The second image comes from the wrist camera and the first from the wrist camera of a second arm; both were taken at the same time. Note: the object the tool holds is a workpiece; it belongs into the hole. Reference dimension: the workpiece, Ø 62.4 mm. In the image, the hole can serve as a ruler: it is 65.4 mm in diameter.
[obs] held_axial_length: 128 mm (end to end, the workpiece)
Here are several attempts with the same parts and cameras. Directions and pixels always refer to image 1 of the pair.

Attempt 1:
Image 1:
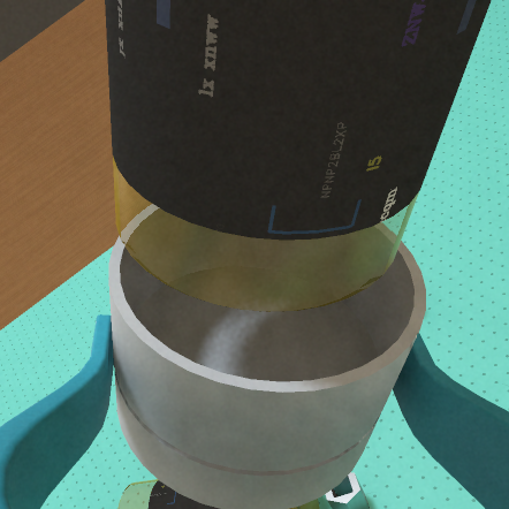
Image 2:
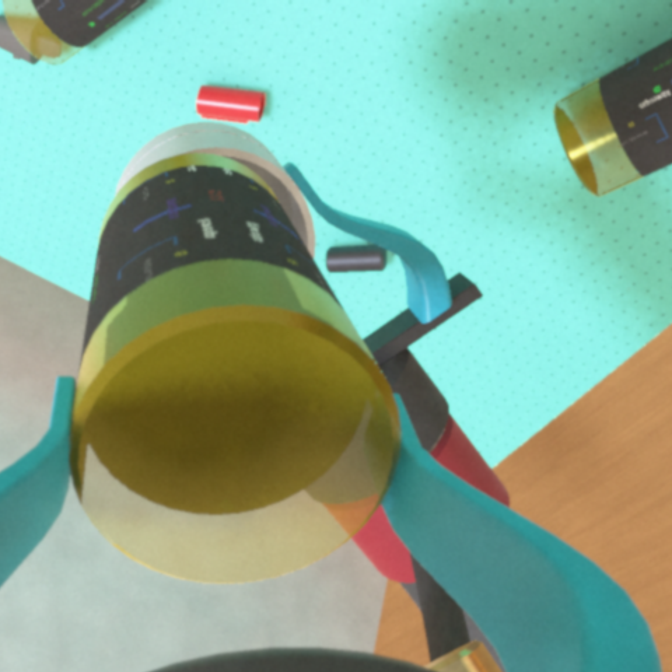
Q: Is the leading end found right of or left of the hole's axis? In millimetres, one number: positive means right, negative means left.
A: -4.0
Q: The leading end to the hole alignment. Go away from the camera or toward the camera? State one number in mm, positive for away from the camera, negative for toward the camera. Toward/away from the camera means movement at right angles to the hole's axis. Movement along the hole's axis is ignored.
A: -7.2
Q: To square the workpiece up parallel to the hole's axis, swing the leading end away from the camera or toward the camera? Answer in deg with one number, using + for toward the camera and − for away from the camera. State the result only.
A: 0.0
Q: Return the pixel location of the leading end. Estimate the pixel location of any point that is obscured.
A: (254, 220)
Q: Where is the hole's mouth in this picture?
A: (264, 268)

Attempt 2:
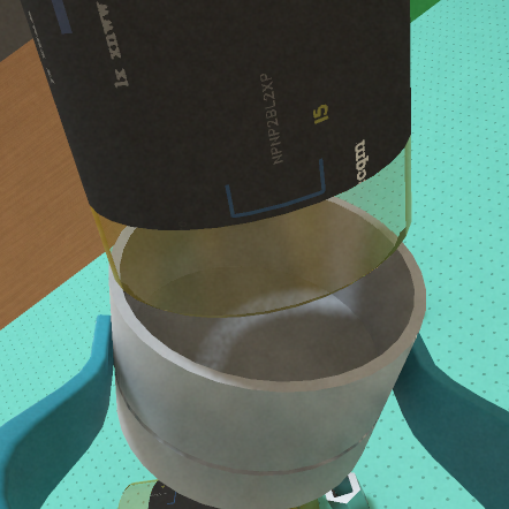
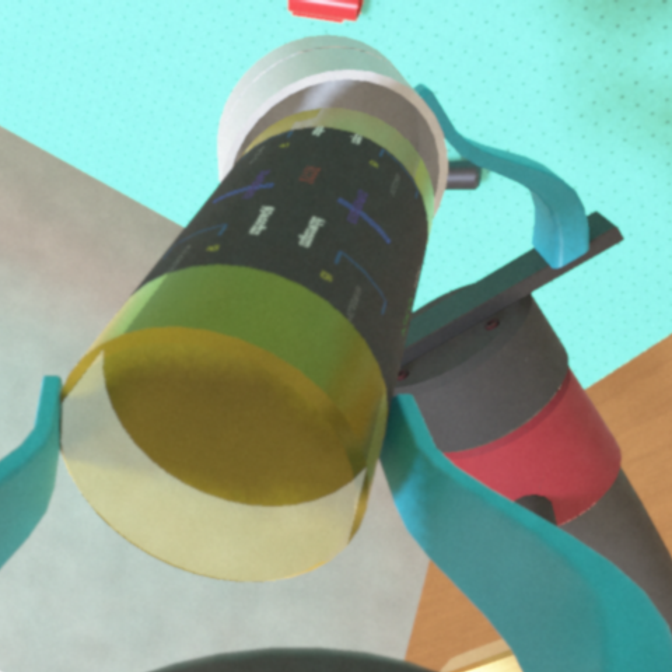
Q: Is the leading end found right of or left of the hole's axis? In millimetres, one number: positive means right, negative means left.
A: -3.5
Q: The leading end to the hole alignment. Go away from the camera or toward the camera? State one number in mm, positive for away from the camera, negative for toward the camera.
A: 1.6
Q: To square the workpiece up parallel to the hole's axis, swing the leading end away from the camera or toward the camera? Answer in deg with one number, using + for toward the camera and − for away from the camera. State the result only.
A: -7.7
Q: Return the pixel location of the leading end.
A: (254, 235)
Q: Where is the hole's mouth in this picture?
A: (264, 268)

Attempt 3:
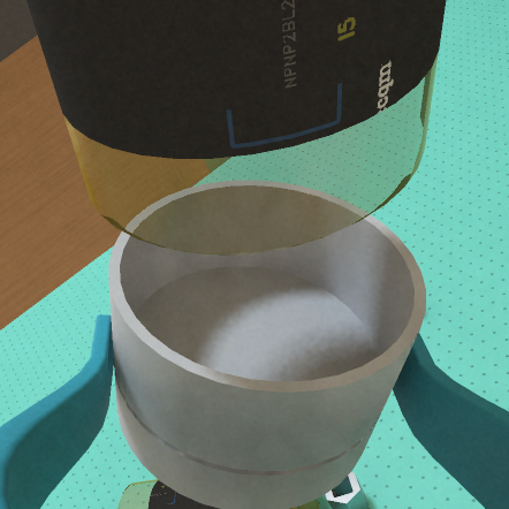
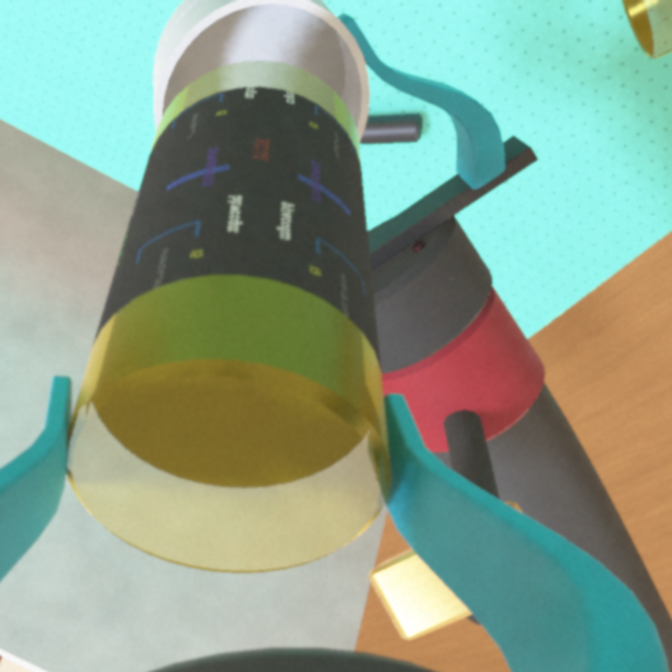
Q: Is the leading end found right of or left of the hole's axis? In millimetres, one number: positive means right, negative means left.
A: -7.2
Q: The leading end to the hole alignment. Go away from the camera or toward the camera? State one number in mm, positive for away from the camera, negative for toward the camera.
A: 2.0
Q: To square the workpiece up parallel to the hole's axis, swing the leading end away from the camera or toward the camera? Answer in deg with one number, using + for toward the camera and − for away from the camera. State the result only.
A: 2.3
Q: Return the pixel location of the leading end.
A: (247, 153)
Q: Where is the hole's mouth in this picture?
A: (264, 268)
